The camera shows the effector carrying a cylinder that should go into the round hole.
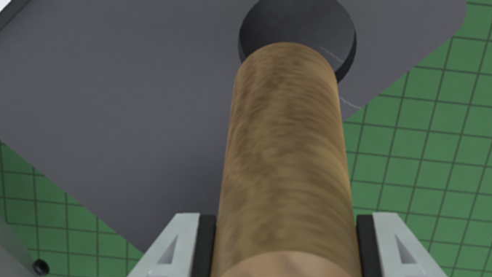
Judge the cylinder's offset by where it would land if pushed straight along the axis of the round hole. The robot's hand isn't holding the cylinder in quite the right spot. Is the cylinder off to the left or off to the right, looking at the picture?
It's off to the left.
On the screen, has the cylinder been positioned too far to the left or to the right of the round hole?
It has been positioned too far to the left.
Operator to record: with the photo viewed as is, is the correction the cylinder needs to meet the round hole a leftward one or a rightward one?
Rightward
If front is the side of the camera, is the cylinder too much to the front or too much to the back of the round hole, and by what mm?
Too much to the back, 2.2 mm.
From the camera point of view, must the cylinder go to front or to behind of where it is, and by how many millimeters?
To front, 2.2 mm
